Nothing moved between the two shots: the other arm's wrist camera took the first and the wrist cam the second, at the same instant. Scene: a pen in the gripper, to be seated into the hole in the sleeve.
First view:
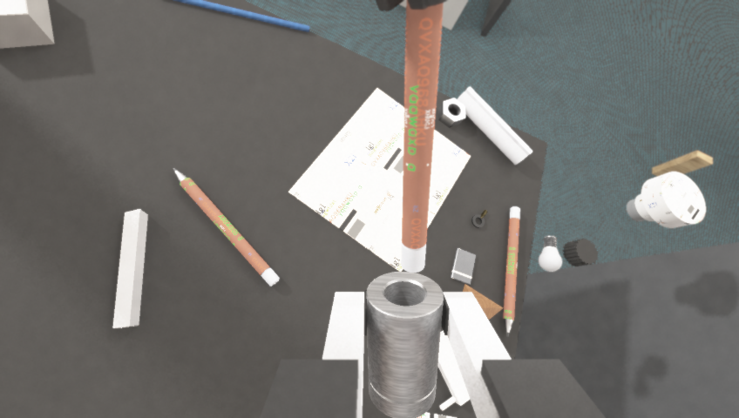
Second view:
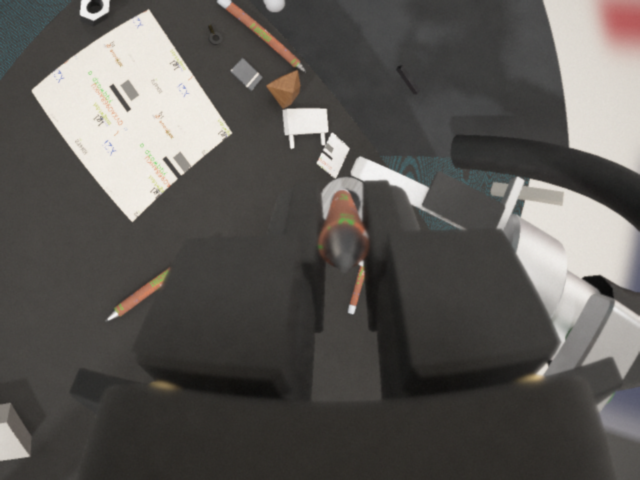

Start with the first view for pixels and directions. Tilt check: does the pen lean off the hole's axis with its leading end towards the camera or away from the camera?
Away
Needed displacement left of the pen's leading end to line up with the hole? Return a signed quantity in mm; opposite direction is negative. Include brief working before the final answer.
Leading end at (412, 266), hole at (404, 291)
Gap along the axis ≈ 11.1 mm
Pushed straight in, it lands at (411, 288)
Its miss has a component of 7.1 px right
Scale that way ≈ 2.38 px/mm
Offset = 7.1 / 2.38 = 3.0 mm
Answer: 3.0
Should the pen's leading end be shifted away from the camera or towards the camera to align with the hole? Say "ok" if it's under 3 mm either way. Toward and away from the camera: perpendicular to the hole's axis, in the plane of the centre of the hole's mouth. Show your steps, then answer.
Leading end at (412, 266), hole at (404, 291)
Gap along the axis ≈ 11.1 mm
Pushed straight in, it lands at (411, 288)
Its miss has a component of 3.1 px away from the camera
Scale that way ≈ 1.4 px/mm
Offset = 3.1 / 1.4 = 2.2 mm
Answer: ok
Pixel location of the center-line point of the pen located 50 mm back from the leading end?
(417, 152)
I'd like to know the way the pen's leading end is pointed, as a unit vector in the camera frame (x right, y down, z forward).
[0.04, 0.85, 0.52]
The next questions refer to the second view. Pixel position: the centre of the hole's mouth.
(345, 203)
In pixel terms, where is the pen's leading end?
(342, 197)
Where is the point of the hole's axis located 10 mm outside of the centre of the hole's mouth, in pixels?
(342, 203)
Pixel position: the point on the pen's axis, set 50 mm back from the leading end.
(342, 206)
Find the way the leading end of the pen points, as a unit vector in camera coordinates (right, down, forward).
[0.07, -0.22, 0.97]
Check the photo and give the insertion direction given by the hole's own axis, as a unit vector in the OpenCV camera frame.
[0.22, -0.12, 0.97]
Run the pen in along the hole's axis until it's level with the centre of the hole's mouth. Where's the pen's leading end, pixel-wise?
(345, 197)
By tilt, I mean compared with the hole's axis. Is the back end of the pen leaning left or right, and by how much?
Right, 9°
